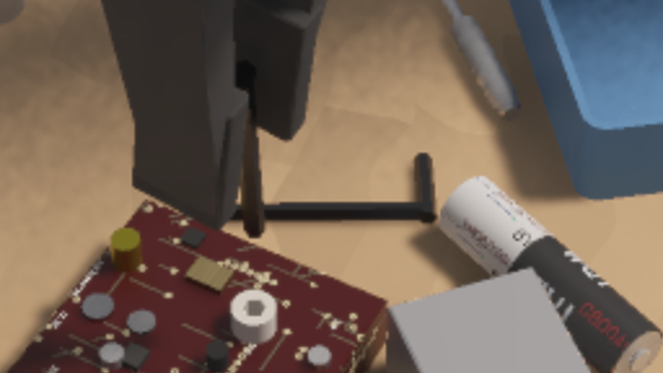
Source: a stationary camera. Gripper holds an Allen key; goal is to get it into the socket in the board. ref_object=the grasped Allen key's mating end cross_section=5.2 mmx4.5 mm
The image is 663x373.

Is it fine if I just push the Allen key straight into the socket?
No. Tilt the Allen key's top 3° right and 3° to the far side, pivoting on its tip. Shift the Allen key 0.0006 m left. Then push it straight in.
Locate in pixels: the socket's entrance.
(253, 307)
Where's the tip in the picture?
(254, 231)
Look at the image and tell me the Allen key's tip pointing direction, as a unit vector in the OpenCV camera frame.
[0.05, 0.72, 0.70]
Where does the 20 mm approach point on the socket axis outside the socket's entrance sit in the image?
(252, 253)
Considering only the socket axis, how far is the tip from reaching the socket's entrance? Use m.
0.0285 m
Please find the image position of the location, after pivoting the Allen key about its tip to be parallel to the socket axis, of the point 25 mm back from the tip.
(253, 158)
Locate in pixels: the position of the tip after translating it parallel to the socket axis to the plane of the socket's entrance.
(256, 308)
